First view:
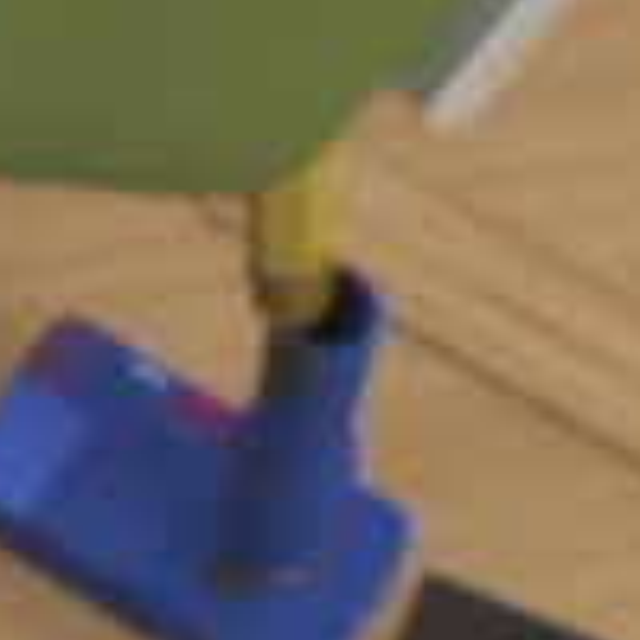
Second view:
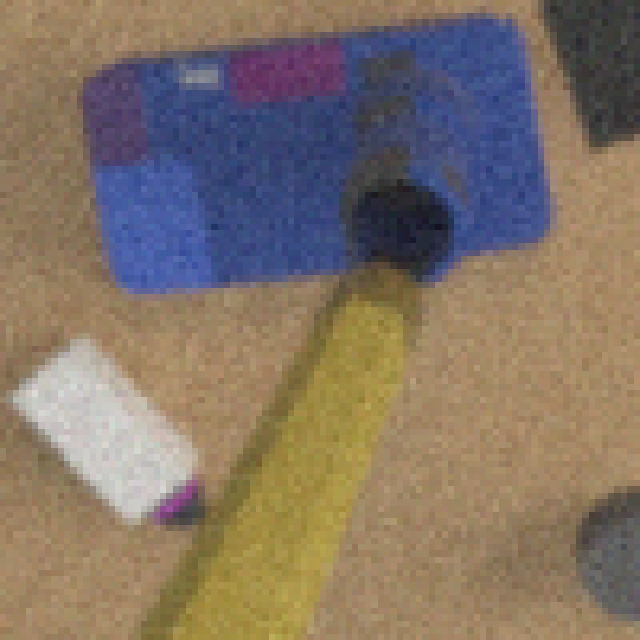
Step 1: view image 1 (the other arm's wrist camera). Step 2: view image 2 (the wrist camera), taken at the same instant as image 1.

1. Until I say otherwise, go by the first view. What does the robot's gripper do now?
Tilt the held object's rear end 6.4 deg to the right, pivoting on its leading end. Shift the held object 4.6 mm to the right and 4.1 mm away from the viewer. Then push it straight in.
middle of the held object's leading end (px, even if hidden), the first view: (288,296)
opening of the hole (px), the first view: (327,308)
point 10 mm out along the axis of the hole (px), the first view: (337,266)
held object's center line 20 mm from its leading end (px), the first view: (286,203)
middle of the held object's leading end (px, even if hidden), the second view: (377,305)
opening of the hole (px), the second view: (401,230)
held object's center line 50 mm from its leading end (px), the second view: (281,510)
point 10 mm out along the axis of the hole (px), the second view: (398,251)
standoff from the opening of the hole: 8.1 mm
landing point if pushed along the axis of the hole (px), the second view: (380,286)
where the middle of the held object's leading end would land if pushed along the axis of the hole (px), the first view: (281,330)
